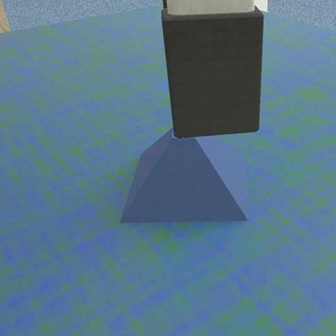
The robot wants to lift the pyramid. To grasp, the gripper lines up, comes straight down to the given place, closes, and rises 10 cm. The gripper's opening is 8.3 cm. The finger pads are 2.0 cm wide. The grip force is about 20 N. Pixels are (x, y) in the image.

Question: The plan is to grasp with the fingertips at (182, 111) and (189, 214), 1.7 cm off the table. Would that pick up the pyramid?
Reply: No
